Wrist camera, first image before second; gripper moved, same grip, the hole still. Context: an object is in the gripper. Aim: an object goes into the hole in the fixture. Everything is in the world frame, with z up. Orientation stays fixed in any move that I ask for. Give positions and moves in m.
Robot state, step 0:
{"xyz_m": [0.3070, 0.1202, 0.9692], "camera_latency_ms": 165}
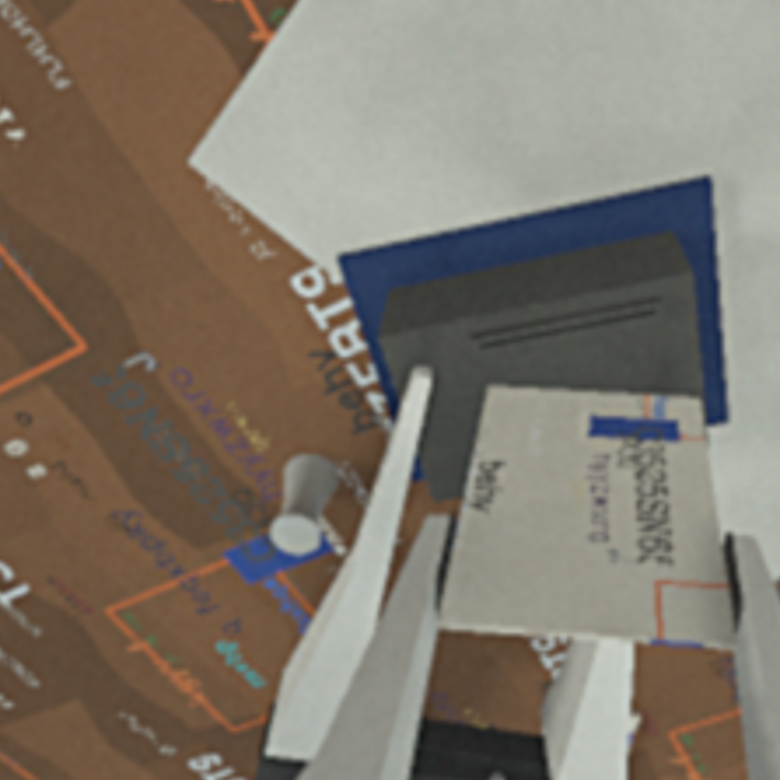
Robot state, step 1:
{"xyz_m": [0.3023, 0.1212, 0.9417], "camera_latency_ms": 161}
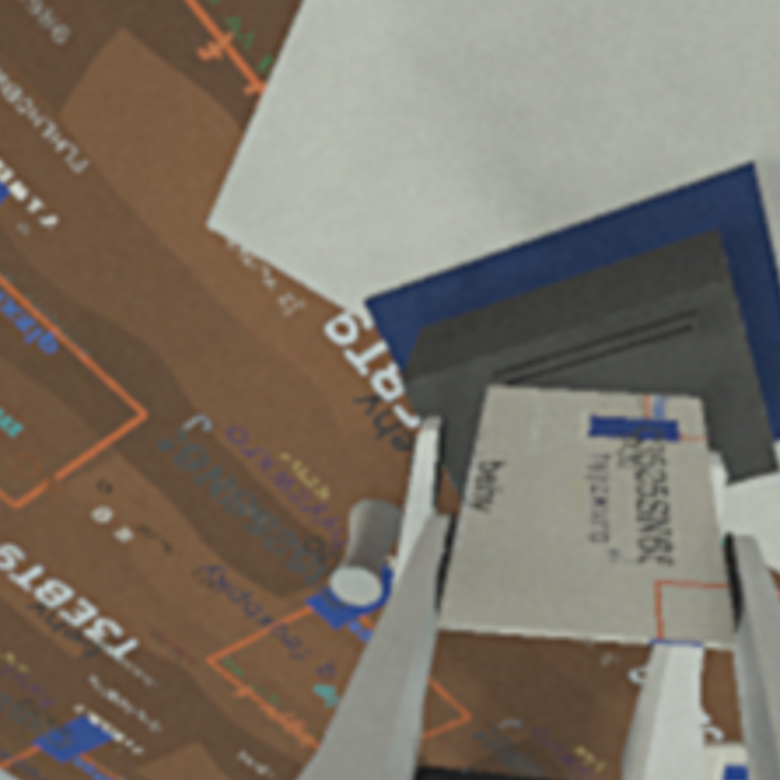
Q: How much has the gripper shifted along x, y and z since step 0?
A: [-0.0047, 0.0010, -0.0275]

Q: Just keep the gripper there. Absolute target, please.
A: [0.3023, 0.1212, 0.9417]

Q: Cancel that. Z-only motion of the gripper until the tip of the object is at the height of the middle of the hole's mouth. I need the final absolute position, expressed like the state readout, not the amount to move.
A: [0.3023, 0.1212, 0.9219]
